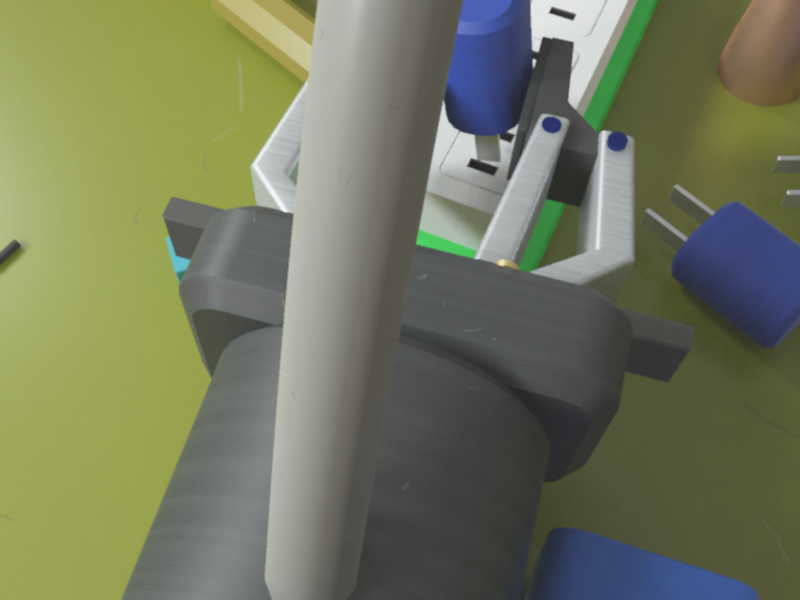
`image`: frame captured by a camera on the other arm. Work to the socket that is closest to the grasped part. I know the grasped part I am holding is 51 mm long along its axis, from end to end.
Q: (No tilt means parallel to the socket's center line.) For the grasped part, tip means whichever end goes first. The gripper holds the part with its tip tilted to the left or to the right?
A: The tip is tilted to the right.
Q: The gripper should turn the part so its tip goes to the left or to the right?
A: So the tip goes to the left.
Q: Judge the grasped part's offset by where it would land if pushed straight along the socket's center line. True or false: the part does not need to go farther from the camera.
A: False
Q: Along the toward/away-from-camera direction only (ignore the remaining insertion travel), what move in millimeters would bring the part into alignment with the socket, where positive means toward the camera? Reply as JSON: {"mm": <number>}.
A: {"mm": -2}
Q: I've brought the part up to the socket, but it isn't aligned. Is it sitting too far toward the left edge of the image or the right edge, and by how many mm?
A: The right edge, 1 mm
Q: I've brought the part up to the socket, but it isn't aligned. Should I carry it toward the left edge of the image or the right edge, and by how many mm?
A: The left edge, 1 mm
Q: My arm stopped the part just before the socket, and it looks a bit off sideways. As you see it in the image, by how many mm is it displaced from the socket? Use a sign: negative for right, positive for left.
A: -1 mm
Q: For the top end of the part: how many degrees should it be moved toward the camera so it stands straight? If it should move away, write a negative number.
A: +3°
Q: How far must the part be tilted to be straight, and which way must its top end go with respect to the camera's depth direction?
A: 3 degrees, top end toward the camera
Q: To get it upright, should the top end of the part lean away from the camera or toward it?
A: toward
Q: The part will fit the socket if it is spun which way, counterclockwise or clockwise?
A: clockwise
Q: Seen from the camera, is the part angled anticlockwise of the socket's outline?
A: Yes
